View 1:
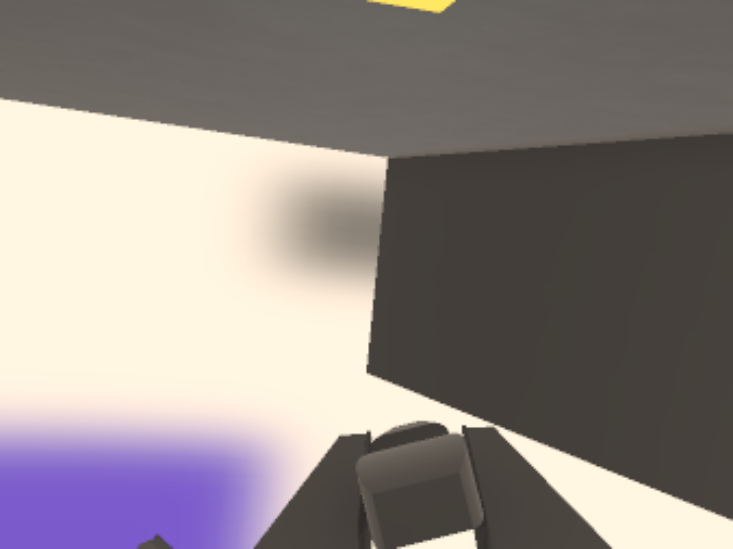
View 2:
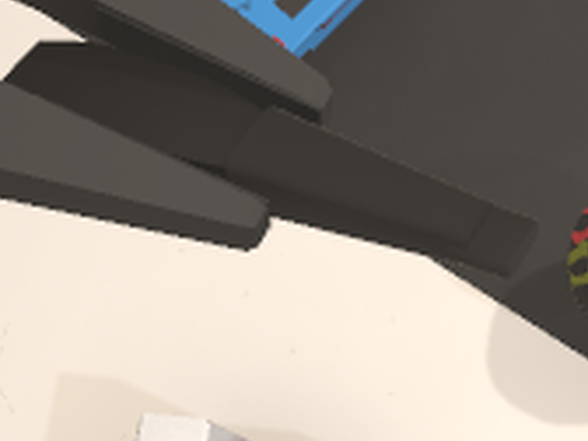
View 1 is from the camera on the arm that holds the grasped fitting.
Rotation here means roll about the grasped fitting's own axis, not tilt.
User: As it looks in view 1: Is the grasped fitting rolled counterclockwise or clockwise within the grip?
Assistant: counterclockwise
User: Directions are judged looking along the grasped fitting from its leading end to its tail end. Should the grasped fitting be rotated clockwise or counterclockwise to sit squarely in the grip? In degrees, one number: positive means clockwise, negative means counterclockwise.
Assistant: -11
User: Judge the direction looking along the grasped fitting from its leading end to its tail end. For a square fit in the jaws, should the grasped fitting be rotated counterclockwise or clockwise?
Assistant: counterclockwise
